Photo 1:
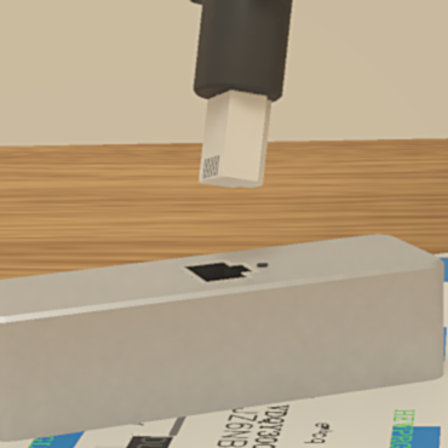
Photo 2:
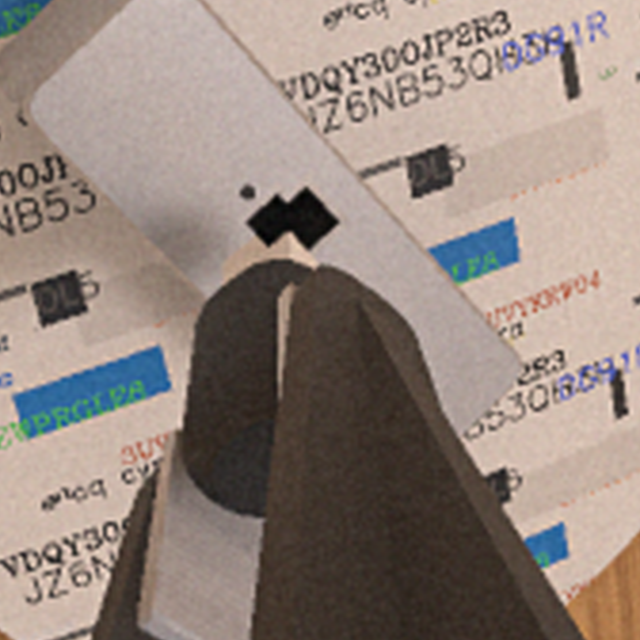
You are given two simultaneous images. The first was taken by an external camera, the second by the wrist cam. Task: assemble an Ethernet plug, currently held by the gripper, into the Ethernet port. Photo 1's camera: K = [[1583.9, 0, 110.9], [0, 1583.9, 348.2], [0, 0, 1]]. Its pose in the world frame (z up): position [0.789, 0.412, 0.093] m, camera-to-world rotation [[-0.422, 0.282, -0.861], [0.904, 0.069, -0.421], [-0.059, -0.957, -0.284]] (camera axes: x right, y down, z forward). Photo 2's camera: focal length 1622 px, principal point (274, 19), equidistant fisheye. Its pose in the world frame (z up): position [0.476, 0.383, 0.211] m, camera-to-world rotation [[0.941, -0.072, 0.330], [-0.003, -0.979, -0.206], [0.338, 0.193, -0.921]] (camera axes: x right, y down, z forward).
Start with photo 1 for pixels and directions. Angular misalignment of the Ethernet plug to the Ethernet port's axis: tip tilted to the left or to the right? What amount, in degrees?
Left, 8°
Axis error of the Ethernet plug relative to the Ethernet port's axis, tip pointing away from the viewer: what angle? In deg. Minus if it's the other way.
-18
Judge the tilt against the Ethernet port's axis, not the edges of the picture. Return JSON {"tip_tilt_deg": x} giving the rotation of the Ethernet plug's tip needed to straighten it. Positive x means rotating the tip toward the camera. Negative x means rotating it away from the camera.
{"tip_tilt_deg": -18}
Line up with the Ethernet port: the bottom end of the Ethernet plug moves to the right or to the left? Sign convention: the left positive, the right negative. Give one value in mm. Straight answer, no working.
3
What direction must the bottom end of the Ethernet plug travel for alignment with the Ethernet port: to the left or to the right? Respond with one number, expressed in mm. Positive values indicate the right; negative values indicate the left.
-3
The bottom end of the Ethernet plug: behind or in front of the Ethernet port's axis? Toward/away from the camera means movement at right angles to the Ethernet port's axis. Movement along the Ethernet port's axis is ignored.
Behind
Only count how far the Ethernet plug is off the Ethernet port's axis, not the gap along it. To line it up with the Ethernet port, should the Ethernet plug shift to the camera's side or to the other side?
the camera's side
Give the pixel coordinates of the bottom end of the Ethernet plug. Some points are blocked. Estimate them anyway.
(227, 182)
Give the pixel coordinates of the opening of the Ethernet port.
(215, 272)
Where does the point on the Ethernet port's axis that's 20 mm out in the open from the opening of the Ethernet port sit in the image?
(210, 156)
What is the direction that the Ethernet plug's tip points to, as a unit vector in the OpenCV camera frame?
[-0.11, 0.99, -0.01]
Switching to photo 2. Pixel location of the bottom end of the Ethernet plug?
(270, 281)
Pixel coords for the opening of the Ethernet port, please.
(289, 236)
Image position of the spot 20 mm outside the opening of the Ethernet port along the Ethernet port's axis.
(348, 290)
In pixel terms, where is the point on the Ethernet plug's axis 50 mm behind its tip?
(269, 468)
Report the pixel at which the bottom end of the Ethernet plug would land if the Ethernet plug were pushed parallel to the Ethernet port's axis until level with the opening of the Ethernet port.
(233, 243)
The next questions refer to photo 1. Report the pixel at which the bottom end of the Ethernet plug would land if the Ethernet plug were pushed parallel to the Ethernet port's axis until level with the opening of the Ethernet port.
(230, 261)
